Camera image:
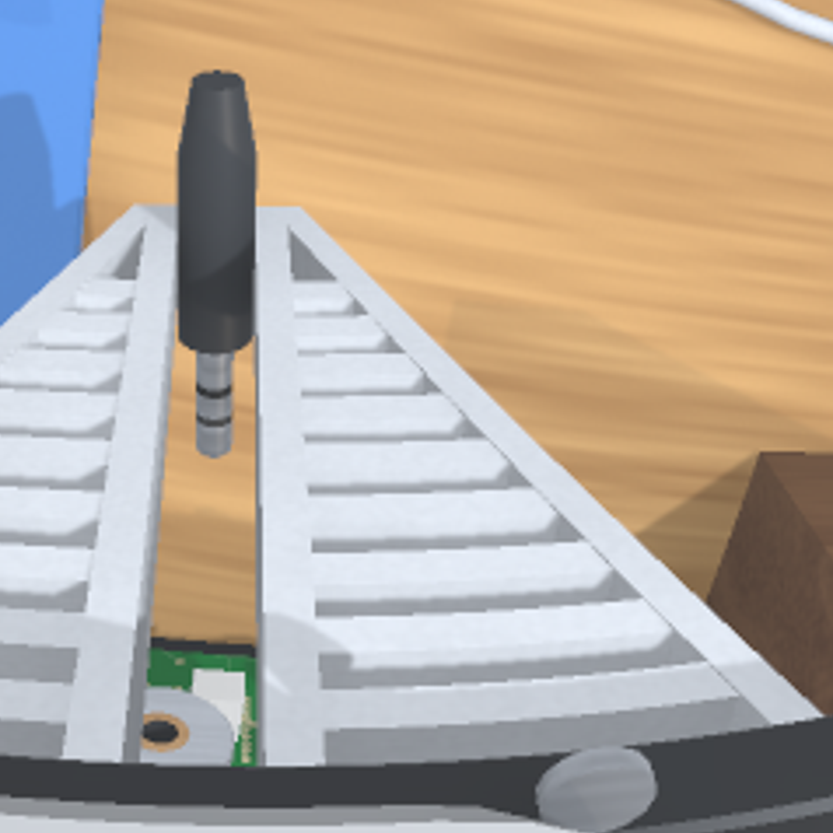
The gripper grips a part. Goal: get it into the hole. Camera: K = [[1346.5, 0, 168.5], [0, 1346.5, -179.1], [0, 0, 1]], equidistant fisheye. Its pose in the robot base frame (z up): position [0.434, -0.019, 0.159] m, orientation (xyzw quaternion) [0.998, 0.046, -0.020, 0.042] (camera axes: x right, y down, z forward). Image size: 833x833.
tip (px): (213, 450)
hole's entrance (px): (159, 732)
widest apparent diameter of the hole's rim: 38 px
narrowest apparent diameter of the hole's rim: 24 px
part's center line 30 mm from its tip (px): (216, 183)
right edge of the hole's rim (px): (178, 734)
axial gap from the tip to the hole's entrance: 40.5 mm
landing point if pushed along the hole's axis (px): (175, 739)
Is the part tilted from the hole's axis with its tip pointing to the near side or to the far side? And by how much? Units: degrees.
far side, 6.4 deg
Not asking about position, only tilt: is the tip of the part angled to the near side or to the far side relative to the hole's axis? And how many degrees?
far side, 6.4 deg
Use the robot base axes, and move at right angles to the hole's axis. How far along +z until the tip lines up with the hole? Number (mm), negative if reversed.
-1.0
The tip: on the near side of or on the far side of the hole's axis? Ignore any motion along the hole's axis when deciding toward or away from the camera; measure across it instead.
near side
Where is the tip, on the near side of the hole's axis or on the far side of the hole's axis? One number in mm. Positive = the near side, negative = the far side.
1.0
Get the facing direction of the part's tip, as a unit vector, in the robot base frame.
[0.09, -0.99, -0.11]
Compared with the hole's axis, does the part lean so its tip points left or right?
right
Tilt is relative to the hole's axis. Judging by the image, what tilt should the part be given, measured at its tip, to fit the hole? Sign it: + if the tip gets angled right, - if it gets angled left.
-4.9°
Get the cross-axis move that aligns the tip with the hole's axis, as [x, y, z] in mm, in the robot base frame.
[-1.8, 0.0, -1.0]
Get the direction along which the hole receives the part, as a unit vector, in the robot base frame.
[0.00, -1.00, 0.00]
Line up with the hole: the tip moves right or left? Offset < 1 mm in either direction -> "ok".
left
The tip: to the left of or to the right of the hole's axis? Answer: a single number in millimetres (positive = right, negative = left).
1.9
